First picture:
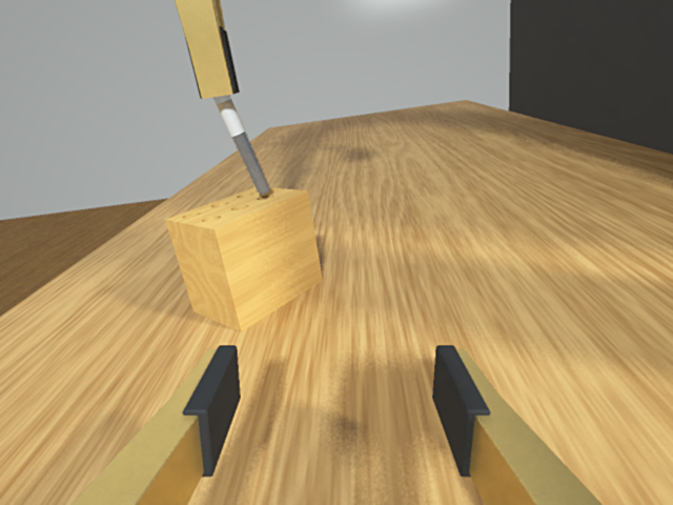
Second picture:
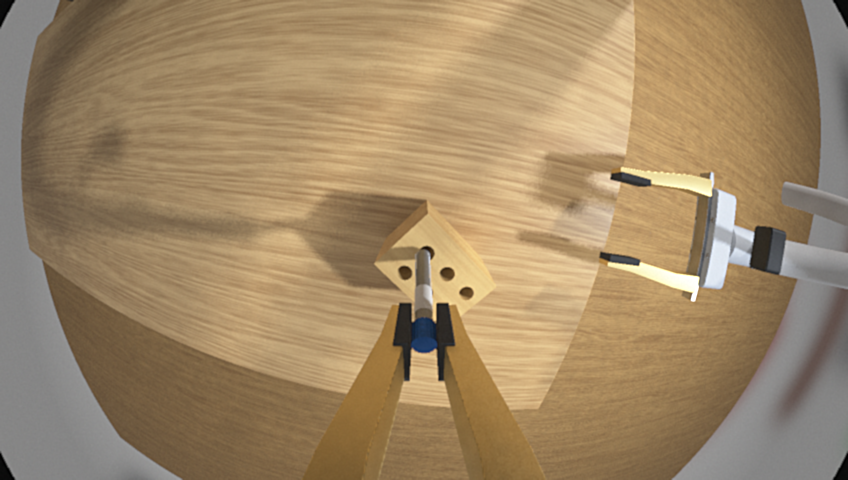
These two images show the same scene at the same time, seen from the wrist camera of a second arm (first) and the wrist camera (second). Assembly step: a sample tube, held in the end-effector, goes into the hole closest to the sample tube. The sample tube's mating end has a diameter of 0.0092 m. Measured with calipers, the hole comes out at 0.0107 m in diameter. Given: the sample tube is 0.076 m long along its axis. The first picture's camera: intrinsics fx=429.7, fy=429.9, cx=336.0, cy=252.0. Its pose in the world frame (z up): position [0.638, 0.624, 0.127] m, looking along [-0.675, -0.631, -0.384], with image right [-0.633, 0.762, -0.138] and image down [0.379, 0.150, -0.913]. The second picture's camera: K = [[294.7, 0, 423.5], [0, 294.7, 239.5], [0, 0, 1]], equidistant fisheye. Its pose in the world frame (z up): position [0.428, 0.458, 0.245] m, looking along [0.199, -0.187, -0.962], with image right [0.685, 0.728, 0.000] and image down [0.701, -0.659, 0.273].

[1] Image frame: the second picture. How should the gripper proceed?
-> Swing the sample tube's rear end 12.4° toward the camera, pivoting on its tip. Shift the sample tube 3 mm right. Then push it straight in.
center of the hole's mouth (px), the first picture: (265, 197)
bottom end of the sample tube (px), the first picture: (264, 191)
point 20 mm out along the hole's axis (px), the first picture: (258, 165)
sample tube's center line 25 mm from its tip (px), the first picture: (247, 153)
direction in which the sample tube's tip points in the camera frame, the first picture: [0.34, 0.85, 0.40]
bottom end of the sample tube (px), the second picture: (422, 254)
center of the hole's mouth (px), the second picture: (426, 253)
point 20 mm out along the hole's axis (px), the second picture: (426, 264)
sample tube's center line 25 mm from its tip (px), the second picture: (422, 277)
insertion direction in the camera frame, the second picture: [0.00, -0.27, 0.96]
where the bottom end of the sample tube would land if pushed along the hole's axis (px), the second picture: (422, 253)
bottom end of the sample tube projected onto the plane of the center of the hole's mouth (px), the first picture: (265, 196)
